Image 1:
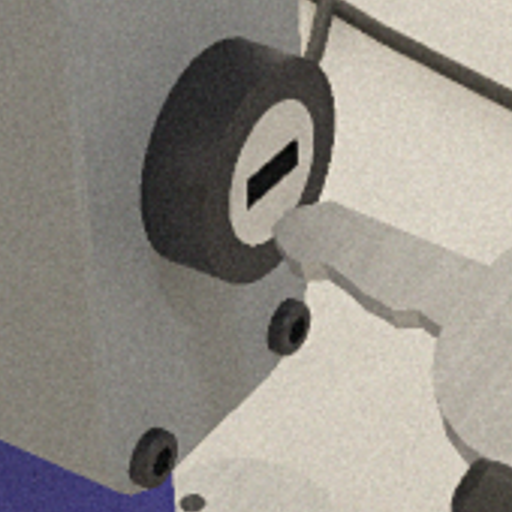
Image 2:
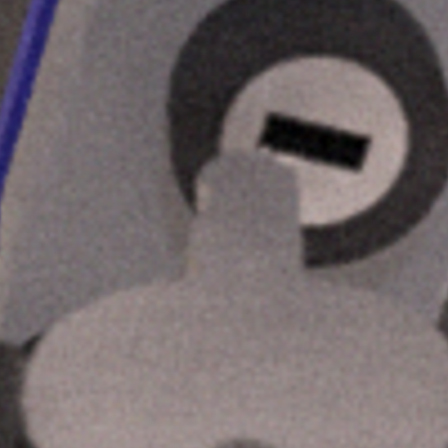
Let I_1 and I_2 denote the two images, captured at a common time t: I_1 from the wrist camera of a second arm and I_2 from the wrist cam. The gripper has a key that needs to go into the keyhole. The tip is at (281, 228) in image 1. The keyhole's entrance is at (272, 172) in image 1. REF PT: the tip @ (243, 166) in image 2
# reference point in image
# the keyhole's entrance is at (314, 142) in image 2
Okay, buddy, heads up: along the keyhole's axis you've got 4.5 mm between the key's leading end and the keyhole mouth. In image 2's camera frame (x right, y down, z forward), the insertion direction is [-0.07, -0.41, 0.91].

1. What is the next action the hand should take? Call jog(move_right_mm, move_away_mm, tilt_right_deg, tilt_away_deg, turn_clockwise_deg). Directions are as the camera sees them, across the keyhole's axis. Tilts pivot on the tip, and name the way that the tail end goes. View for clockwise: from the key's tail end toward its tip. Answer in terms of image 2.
jog(5.4, 1.2, 3, 0, 17)
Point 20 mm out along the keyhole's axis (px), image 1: (465, 239)
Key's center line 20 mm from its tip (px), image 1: (473, 311)
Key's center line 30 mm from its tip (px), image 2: (243, 389)
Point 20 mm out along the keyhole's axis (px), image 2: (339, 273)
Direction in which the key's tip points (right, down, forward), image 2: [-0.01, -0.42, 0.91]
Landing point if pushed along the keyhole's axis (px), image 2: (240, 139)
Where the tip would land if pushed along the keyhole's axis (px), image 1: (239, 213)
